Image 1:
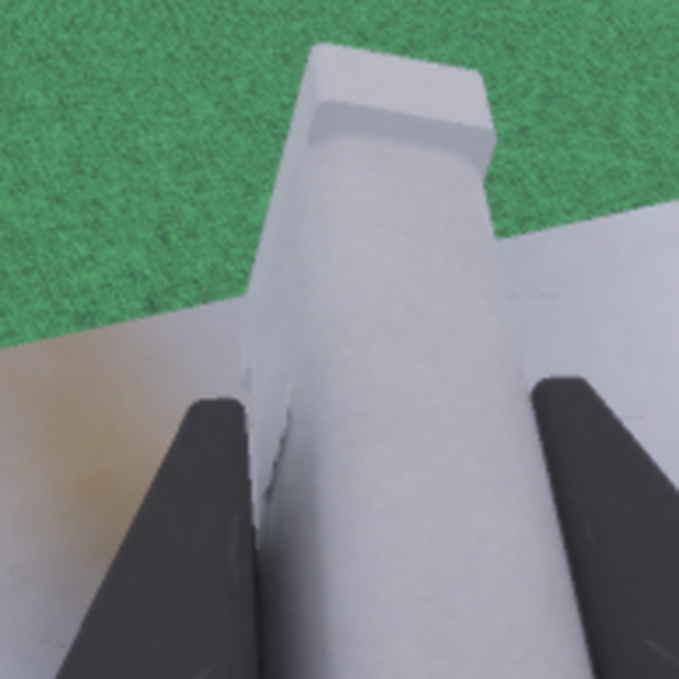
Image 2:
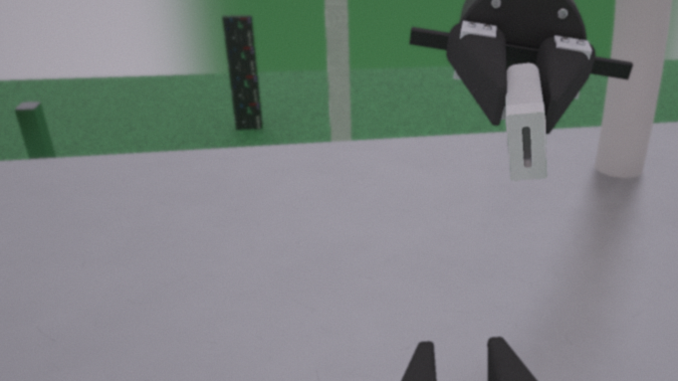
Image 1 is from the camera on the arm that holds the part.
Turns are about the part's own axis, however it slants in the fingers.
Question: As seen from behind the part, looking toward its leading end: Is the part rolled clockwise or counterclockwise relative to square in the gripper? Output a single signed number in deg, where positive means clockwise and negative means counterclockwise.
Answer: 15.8
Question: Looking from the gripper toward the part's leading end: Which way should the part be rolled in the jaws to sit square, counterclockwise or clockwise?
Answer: counterclockwise
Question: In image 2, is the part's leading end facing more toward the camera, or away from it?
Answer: toward
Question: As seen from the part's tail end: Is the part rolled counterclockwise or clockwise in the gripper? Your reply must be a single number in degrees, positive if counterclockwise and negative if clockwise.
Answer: -15.8
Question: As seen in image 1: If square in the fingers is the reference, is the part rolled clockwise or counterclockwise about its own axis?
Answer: clockwise
